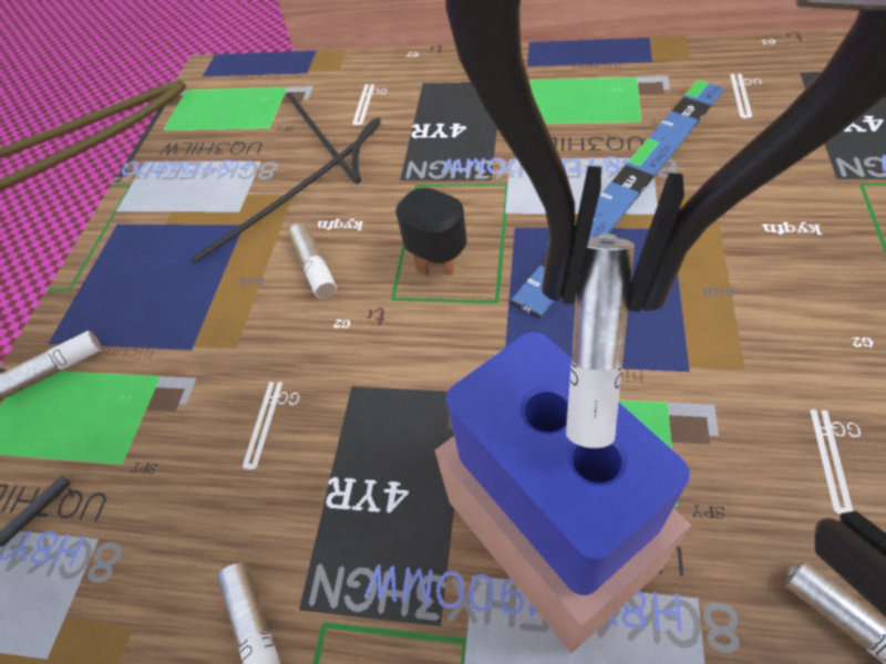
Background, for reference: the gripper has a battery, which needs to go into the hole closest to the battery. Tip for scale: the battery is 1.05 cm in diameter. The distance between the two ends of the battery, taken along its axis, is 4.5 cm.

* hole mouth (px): [597, 458]
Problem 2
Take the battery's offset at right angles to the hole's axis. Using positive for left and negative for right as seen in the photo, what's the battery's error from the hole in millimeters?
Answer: +3 mm
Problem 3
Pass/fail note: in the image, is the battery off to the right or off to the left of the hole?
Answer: Off to the left
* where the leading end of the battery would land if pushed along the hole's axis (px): [586, 457]
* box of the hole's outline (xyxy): [572, 436, 622, 481]
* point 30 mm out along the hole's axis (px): [611, 395]
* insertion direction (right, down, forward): [0.11, 0.57, 0.81]
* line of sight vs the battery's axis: 60.8°
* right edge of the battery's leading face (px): [613, 440]
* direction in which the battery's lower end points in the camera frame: [0.01, 0.94, 0.35]
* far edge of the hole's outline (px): [601, 436]
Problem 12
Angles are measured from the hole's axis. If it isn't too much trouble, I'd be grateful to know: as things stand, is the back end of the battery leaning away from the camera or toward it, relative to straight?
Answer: Away
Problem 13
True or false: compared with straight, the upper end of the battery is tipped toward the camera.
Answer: False
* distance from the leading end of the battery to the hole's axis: 3 mm
